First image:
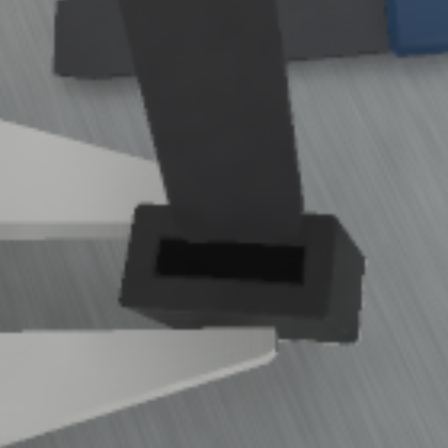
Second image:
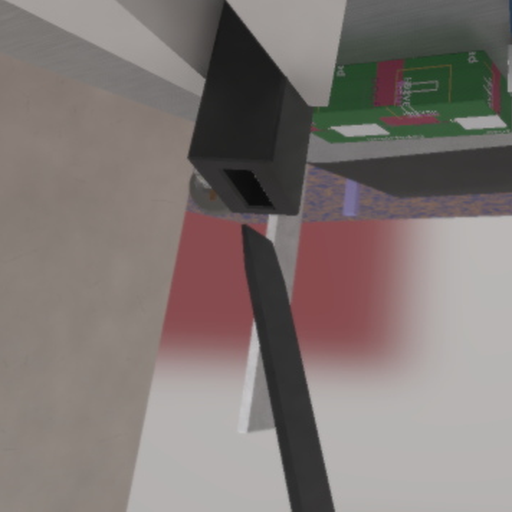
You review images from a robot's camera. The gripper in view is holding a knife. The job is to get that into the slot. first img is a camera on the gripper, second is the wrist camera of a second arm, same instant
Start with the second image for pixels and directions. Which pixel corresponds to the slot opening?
(248, 190)
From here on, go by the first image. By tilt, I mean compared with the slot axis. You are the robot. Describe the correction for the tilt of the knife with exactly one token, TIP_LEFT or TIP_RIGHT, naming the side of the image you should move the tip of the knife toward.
TIP_RIGHT
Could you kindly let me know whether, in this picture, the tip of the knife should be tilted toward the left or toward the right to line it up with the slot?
The tip should be tilted toward the right.
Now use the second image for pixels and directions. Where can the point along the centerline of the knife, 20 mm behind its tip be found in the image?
(280, 343)
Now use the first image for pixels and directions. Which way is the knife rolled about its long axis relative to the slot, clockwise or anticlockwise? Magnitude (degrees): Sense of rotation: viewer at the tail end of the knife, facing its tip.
7° anticlockwise
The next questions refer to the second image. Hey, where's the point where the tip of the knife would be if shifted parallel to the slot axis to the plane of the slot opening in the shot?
(263, 196)
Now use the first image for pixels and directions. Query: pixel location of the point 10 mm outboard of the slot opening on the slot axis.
(216, 250)
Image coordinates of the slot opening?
(229, 259)
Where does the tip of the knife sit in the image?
(243, 237)
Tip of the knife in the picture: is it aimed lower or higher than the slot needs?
lower
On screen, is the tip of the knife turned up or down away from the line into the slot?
down
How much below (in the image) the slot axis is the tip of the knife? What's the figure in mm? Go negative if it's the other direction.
-2
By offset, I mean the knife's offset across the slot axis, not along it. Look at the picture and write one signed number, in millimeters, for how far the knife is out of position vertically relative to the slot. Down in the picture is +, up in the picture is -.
-2 mm
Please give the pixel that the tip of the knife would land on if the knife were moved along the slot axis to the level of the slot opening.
(251, 244)
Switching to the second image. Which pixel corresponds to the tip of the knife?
(257, 233)
